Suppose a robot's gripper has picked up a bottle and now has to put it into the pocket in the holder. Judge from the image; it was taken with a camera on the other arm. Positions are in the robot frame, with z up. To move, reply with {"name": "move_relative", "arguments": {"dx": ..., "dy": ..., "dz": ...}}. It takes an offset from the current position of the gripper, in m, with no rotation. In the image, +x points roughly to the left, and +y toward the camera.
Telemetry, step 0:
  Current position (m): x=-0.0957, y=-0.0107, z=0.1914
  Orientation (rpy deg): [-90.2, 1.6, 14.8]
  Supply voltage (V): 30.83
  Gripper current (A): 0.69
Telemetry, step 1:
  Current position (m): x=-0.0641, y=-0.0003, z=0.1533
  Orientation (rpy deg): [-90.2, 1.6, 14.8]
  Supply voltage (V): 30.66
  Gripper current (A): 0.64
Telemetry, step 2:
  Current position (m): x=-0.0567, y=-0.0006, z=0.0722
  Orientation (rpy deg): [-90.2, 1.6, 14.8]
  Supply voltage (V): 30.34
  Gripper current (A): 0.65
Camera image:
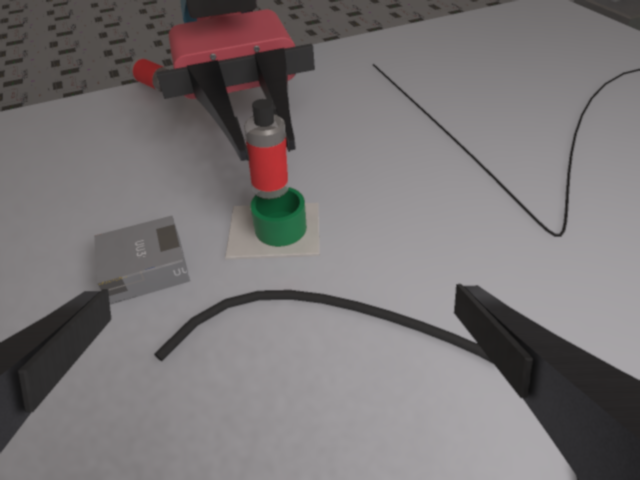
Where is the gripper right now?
x=-0.0567, y=-0.0006, z=0.0722

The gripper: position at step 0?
x=-0.0957, y=-0.0107, z=0.1914
